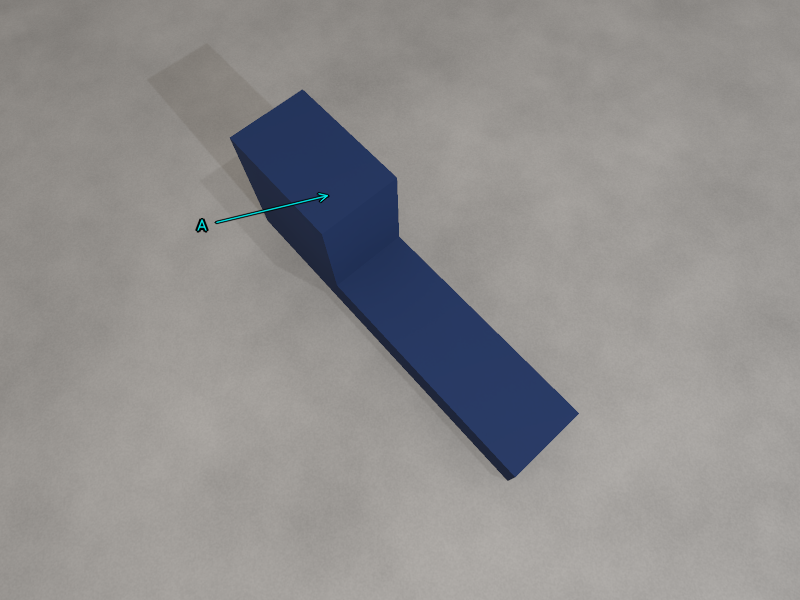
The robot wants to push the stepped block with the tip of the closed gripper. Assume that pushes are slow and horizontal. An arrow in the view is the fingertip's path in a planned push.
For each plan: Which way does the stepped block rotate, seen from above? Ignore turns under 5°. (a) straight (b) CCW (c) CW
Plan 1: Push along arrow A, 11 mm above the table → c
